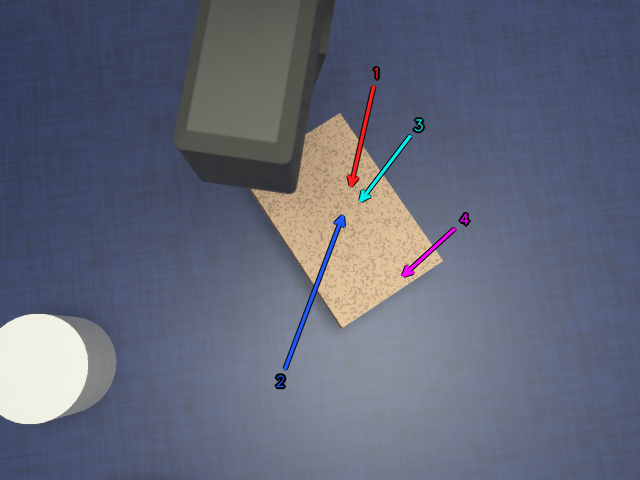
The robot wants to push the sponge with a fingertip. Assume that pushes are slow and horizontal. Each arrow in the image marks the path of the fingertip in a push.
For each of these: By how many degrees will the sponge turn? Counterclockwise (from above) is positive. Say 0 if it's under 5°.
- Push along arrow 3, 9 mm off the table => 0
